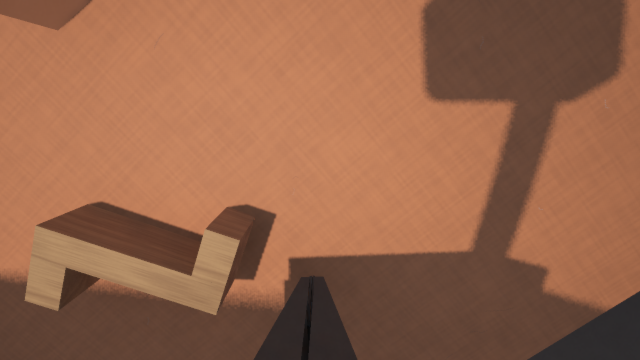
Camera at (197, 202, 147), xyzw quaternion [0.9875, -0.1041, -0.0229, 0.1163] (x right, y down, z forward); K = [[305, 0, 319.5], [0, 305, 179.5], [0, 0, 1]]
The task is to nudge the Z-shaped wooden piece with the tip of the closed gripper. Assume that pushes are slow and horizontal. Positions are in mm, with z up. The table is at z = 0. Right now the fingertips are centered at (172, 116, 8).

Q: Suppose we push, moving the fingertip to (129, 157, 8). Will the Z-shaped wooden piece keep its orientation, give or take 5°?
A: No
